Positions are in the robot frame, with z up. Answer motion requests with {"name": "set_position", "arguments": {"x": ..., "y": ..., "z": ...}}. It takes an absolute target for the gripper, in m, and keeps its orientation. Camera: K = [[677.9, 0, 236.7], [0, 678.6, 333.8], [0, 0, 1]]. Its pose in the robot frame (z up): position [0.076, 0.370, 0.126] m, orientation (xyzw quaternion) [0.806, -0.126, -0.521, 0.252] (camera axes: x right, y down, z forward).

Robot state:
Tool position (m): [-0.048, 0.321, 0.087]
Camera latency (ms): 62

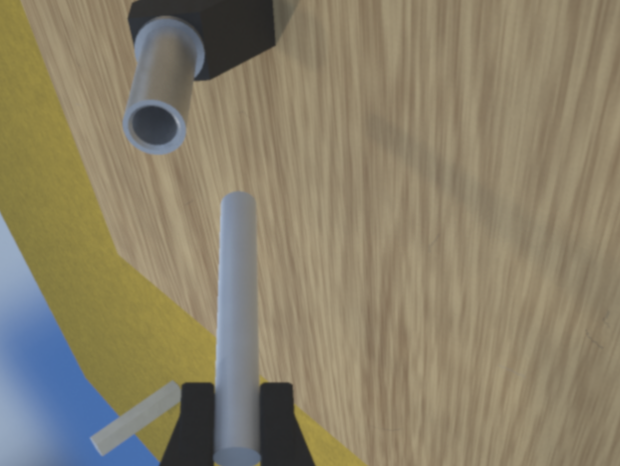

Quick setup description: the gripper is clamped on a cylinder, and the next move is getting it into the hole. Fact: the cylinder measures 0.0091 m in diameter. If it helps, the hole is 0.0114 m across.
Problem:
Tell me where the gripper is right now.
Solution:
[-0.048, 0.321, 0.087]
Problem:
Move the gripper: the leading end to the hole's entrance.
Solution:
{"name": "set_position", "arguments": {"x": -0.056, "y": 0.347, "z": 0.094}}
